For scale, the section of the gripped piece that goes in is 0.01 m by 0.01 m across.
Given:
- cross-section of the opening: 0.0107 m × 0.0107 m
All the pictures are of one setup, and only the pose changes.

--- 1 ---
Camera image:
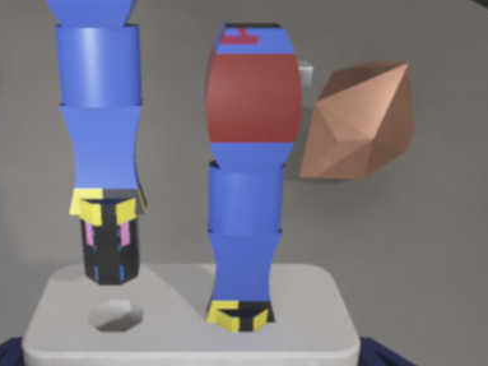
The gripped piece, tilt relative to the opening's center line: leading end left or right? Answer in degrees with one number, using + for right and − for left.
0
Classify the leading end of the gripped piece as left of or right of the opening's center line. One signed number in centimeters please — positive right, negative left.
0.00
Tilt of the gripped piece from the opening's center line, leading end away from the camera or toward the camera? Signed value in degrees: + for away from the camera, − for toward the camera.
0
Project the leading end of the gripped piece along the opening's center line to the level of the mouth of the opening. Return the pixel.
[116, 315]
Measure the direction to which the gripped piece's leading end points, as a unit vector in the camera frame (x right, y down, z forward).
[0.00, 0.91, 0.41]
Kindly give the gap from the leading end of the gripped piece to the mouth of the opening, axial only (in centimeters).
1.01

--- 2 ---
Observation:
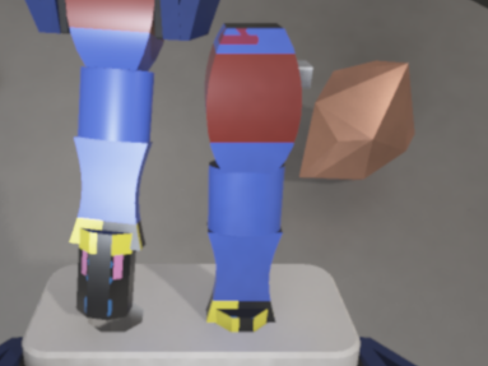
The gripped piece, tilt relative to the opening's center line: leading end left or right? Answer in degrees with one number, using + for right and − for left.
-7
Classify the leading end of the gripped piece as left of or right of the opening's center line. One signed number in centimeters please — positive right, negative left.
-0.22
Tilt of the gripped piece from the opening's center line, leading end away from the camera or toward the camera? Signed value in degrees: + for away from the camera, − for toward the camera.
-12
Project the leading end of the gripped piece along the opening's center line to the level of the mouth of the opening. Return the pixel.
[105, 322]
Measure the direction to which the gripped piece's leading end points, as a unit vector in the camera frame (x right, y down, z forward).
[-0.08, 0.98, 0.19]
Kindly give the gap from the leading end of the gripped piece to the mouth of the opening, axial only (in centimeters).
0.29

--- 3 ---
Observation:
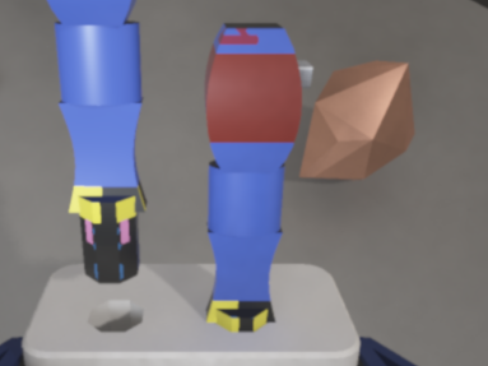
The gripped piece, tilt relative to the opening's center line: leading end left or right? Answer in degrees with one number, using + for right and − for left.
0
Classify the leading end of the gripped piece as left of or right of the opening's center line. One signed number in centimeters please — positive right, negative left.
0.00
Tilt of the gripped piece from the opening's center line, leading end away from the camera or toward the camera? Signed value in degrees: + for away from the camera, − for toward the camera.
0
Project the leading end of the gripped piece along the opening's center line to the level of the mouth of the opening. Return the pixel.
[115, 315]
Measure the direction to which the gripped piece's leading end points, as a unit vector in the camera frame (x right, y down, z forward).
[0.00, 0.91, 0.41]
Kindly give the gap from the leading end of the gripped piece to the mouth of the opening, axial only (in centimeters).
1.05

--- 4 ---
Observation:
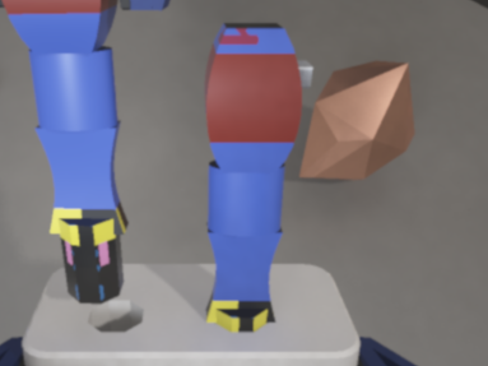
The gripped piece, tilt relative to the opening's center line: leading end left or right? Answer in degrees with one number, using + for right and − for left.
1
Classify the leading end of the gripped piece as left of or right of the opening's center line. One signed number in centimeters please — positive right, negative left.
-0.34
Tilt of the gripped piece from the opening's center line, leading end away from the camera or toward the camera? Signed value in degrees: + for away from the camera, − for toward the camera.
1
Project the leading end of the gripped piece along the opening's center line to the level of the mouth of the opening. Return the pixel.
[98, 317]
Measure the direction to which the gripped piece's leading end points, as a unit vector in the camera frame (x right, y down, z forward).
[0.02, 0.91, 0.42]
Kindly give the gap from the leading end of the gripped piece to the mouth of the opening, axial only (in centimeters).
0.66

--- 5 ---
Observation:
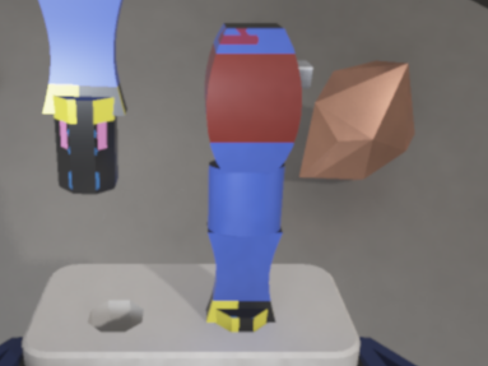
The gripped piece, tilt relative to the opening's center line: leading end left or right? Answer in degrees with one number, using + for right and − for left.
-2
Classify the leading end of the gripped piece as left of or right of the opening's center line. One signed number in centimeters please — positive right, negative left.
-0.32
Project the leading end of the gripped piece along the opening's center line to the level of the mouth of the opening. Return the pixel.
[99, 314]
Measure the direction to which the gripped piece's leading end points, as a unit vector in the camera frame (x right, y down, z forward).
[-0.04, 0.91, 0.40]
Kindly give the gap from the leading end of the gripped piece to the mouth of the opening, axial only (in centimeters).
2.81

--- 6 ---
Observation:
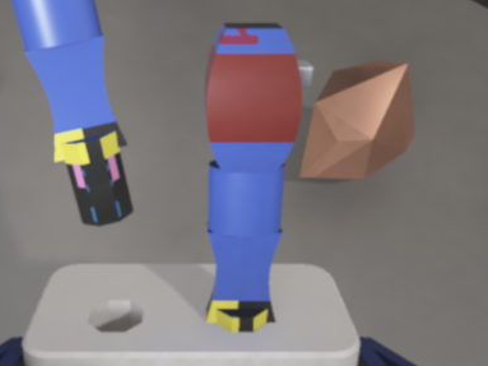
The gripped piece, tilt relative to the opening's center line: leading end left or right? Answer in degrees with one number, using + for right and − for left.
10
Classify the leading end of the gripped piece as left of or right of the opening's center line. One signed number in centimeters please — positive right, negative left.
-0.03
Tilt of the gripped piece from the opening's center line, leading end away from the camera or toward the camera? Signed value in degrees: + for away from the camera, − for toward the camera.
-2
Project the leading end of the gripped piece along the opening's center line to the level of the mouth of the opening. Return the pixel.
[113, 298]
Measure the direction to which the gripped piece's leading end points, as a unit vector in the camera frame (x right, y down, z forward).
[0.17, 0.91, 0.39]
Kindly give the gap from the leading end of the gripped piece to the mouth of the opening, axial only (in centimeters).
1.94
